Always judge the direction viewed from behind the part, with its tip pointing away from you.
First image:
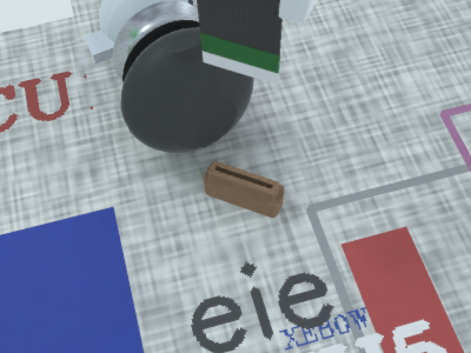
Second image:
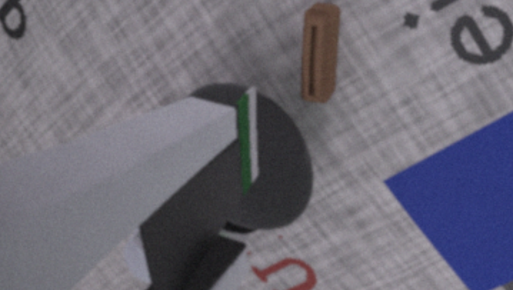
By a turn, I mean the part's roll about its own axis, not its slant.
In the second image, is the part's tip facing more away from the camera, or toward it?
Away
